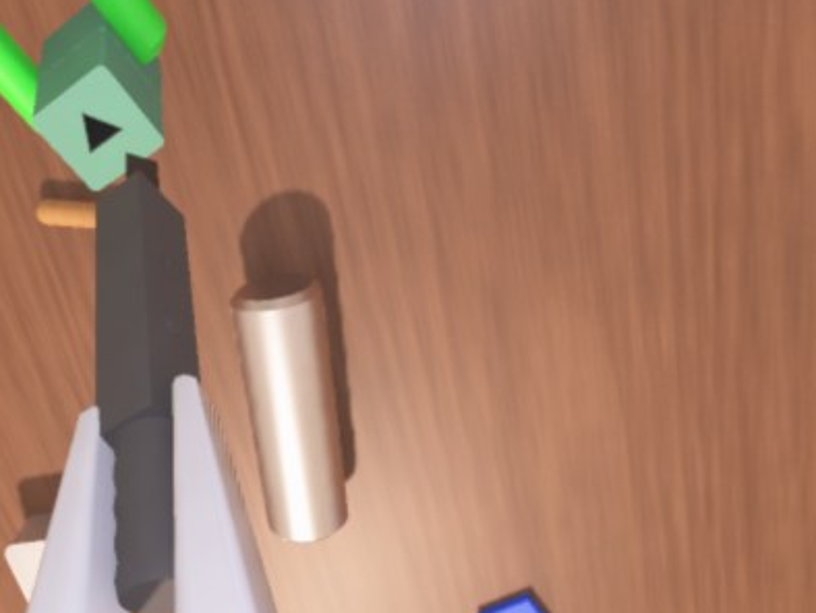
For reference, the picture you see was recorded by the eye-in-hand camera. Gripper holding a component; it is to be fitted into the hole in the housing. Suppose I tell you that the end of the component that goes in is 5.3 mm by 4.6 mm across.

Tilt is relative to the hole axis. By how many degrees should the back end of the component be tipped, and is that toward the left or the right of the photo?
2°, toward the left.
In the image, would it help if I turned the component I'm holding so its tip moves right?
Yes
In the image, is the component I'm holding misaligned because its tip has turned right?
No
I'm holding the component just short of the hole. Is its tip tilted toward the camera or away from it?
Toward the camera.
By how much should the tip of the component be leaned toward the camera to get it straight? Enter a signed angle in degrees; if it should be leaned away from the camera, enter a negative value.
-3°
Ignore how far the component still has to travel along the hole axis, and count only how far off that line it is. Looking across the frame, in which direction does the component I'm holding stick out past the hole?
To the right.
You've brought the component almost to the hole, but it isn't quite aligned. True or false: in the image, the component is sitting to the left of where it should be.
False
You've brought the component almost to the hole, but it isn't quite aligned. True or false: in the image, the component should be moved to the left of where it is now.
True
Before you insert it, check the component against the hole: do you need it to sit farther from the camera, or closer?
Farther
